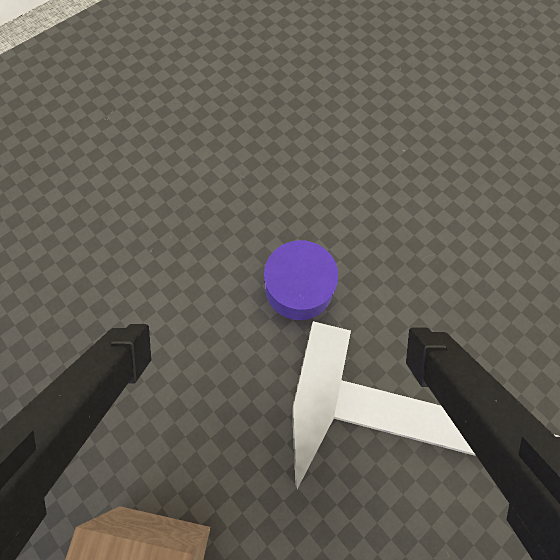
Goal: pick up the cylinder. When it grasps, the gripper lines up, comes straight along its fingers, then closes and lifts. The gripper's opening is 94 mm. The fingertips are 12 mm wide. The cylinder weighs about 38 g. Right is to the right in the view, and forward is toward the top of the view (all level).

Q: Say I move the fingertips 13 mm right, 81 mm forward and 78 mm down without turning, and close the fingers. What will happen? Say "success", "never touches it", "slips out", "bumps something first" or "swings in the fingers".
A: never touches it
